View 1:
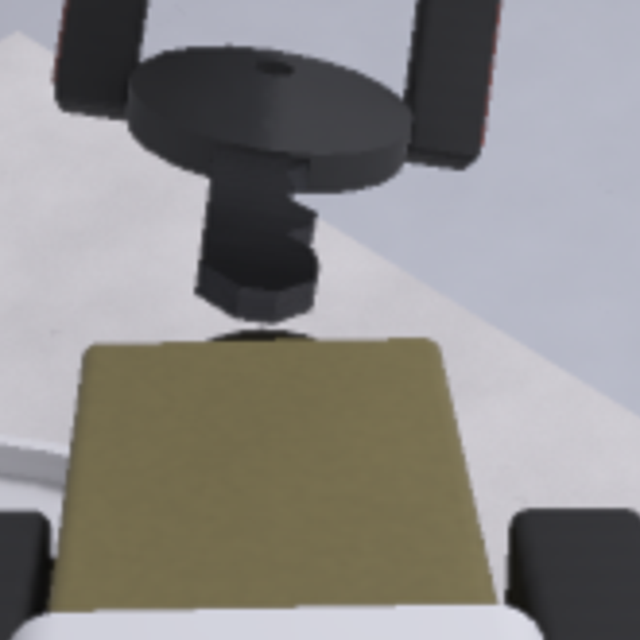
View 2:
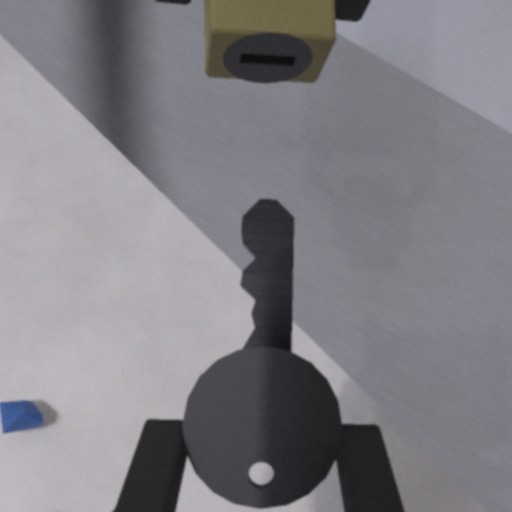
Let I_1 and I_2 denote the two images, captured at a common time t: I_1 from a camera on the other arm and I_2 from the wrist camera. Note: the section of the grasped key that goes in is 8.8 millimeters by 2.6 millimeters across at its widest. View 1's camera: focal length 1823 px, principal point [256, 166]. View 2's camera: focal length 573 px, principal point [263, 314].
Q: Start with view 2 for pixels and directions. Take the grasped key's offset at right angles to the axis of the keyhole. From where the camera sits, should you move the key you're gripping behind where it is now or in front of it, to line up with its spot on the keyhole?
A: In front

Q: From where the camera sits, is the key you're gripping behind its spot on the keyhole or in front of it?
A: Behind

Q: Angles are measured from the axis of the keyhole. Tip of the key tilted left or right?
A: Right

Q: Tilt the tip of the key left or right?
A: Left

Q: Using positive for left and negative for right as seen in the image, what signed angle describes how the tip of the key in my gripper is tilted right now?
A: -3°

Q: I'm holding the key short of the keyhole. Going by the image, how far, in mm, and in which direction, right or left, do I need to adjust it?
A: 1 mm, right

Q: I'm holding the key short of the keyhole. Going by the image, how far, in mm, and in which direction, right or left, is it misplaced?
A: 1 mm, left

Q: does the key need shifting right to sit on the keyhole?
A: yes
